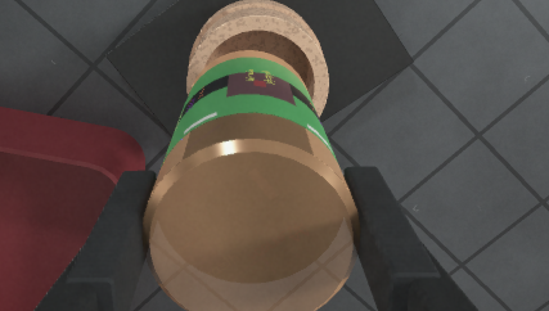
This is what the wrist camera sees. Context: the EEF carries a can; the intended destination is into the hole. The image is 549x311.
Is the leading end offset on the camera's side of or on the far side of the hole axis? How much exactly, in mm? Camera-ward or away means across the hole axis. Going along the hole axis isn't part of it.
far side, 3 mm
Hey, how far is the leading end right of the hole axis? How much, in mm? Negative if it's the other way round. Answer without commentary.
-4
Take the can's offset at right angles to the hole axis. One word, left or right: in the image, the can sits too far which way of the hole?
left
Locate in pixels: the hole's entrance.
(257, 86)
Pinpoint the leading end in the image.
(248, 108)
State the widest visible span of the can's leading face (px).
112 px
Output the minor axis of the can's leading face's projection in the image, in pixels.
105 px
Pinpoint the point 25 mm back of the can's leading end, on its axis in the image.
(249, 133)
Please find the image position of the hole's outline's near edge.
(255, 30)
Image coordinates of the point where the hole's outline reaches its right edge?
(314, 83)
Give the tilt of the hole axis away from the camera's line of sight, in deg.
16.7°
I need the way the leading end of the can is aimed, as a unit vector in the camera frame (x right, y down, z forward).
[0.00, -0.28, 0.96]
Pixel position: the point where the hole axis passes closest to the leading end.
(259, 101)
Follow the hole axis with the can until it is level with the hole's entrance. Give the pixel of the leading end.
(248, 93)
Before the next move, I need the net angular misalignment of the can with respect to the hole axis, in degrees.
0.0°
